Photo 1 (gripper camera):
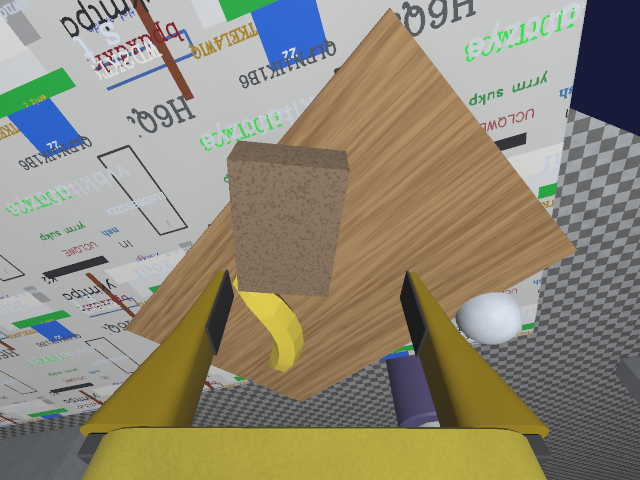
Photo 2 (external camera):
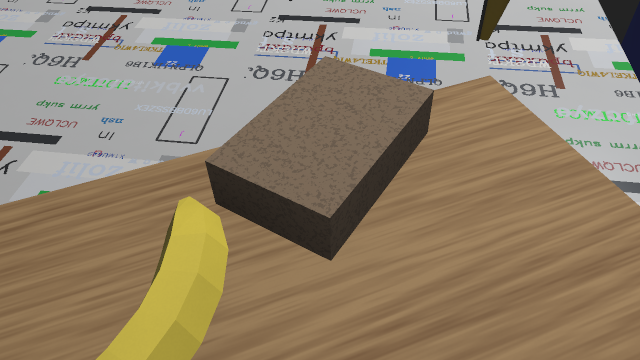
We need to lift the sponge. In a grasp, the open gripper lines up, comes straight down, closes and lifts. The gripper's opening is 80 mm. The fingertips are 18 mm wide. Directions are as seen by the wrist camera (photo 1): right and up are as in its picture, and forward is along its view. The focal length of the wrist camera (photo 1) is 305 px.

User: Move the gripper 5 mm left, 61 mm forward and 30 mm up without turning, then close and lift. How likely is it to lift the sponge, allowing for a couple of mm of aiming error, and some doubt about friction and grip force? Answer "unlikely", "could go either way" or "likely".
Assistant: unlikely

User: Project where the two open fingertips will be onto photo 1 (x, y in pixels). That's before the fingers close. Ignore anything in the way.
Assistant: [250, 226] and [369, 227]

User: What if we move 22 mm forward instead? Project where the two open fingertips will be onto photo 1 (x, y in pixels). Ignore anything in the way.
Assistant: [243, 277] and [391, 278]

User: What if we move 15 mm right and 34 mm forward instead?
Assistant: [274, 275] and [412, 276]

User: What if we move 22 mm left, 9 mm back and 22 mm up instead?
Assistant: [175, 234] and [357, 236]

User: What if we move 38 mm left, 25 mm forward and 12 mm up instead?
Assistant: [175, 254] and [321, 255]
